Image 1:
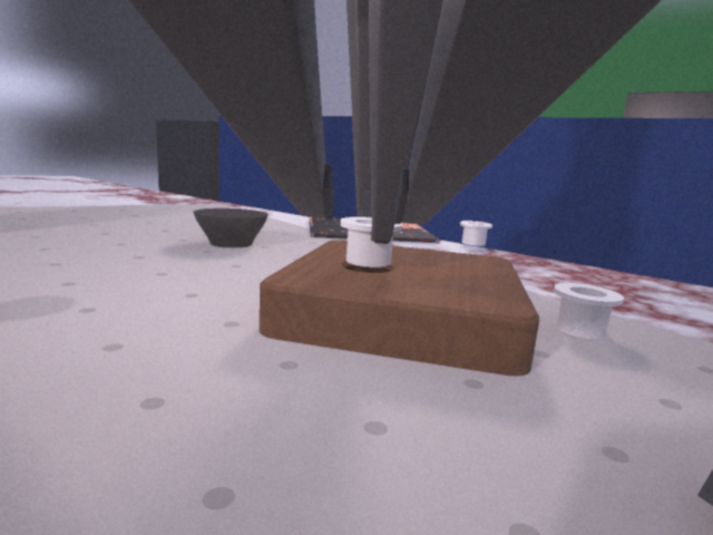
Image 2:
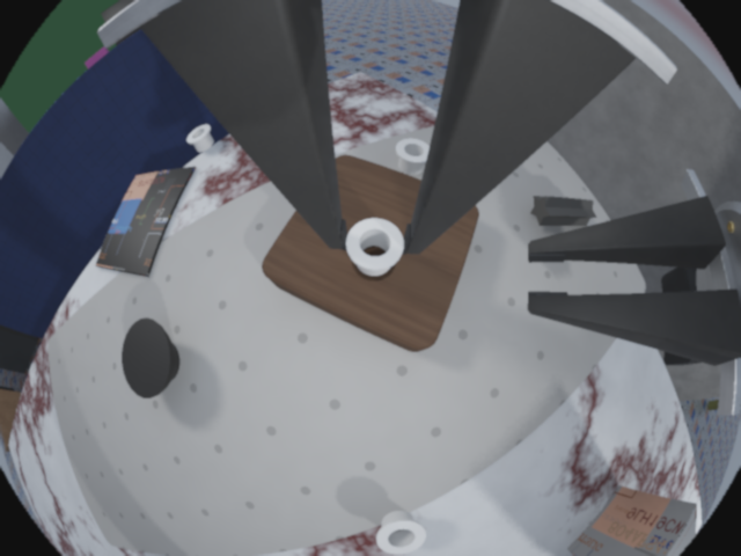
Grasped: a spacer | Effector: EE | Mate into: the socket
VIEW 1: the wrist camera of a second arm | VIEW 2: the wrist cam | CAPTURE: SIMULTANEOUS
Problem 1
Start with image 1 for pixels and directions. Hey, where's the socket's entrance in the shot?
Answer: (367,266)

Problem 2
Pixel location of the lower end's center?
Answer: (368,261)

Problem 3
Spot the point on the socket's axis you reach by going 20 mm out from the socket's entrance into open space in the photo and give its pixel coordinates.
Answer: (371,218)

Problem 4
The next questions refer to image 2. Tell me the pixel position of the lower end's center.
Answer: (374,258)

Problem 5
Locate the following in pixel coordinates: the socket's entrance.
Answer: (373,260)

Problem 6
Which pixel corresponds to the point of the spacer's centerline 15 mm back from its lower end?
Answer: (374,244)

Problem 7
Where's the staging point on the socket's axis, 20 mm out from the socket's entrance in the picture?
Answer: (375,241)

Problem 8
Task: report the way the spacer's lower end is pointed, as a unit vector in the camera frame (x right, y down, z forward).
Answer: [-0.02, 0.34, 0.94]

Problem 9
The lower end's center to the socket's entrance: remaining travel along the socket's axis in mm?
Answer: 2.1 mm

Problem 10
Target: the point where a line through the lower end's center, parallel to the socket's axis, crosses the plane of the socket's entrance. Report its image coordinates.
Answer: (373,259)

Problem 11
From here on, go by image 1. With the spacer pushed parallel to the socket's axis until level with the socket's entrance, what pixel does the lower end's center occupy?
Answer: (368,266)

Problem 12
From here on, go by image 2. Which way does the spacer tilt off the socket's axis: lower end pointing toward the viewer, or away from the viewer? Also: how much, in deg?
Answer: 0°

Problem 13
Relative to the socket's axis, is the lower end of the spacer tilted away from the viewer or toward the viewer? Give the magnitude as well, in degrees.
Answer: 0°

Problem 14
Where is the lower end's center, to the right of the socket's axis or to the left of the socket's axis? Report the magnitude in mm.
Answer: 0.0 mm
